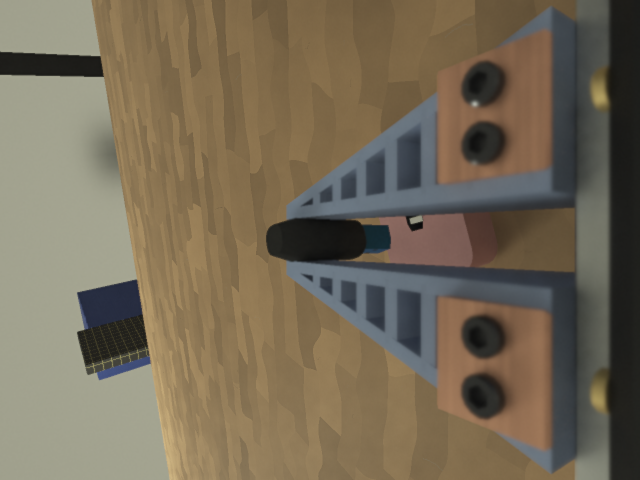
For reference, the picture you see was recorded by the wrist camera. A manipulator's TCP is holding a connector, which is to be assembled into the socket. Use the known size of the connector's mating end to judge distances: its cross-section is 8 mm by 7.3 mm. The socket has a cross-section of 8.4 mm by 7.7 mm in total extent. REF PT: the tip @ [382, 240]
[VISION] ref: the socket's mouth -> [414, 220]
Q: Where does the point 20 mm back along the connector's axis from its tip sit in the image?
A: [332, 240]
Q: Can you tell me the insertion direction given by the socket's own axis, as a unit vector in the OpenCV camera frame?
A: [0.83, -0.18, 0.53]
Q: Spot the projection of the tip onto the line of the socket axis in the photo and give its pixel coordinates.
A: [359, 232]
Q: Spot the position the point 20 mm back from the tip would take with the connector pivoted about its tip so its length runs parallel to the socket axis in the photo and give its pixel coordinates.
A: [331, 252]
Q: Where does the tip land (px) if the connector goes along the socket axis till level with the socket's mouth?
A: [439, 226]
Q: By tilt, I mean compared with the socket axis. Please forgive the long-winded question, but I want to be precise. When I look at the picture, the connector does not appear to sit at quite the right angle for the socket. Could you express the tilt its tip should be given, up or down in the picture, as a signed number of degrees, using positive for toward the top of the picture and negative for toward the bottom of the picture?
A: +10.0°
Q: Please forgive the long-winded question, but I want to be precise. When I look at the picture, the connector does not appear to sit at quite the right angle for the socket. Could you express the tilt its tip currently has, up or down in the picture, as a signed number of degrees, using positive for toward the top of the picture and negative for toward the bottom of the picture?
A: -10.0°
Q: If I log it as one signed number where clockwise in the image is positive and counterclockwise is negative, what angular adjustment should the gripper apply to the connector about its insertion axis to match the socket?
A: 6.4°
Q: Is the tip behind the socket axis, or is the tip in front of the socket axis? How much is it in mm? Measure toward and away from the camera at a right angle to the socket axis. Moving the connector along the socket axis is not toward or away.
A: 10.8 mm in front
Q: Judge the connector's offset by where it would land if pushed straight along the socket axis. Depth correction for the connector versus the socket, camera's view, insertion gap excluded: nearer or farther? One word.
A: farther
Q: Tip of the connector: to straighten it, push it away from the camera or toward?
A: Toward
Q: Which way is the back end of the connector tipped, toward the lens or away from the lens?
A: Toward the lens
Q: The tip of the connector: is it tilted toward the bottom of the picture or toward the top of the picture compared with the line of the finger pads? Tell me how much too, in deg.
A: 0.0°
